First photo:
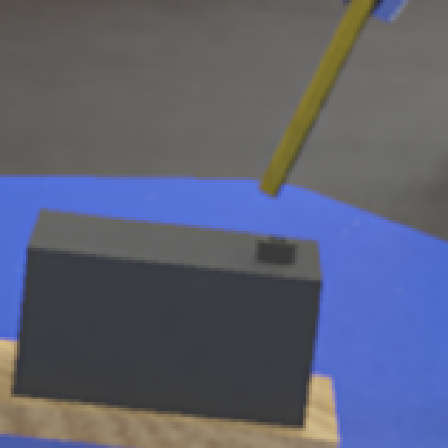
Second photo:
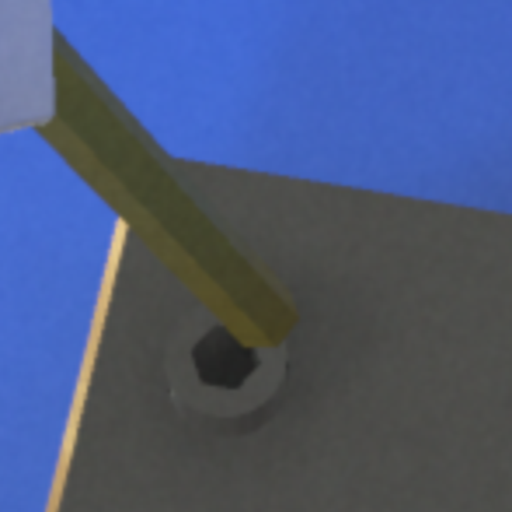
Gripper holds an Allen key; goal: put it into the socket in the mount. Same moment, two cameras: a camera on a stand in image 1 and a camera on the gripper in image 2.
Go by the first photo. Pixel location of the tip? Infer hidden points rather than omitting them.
(266, 194)

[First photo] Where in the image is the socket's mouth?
(277, 239)

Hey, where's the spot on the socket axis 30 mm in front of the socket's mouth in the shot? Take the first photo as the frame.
(294, 97)

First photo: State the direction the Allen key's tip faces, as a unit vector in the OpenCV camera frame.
[-0.44, 0.87, 0.21]

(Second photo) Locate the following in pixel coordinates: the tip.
(268, 319)

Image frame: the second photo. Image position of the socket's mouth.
(225, 357)

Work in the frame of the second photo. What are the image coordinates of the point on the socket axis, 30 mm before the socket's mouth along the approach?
(196, 185)

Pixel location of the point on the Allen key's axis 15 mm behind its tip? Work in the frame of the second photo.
(177, 222)

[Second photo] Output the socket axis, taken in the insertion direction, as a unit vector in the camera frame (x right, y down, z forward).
[0.02, 0.48, 0.88]

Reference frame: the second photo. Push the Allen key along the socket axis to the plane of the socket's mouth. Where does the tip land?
(273, 365)

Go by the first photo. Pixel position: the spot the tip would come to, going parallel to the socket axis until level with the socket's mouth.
(261, 237)

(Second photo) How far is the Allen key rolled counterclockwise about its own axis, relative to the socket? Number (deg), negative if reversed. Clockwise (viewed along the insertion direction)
0.0

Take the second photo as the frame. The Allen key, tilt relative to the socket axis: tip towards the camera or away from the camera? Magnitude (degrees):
Towards, 7.5°

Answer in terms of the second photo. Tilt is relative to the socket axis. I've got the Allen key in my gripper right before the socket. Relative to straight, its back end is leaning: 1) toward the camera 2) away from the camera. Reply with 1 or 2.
2

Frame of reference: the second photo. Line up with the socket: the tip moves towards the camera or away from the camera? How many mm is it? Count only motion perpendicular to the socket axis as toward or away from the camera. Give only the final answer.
Away, 1.2 mm

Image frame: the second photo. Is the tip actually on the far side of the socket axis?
No

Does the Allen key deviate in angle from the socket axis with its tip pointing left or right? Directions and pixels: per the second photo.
Right
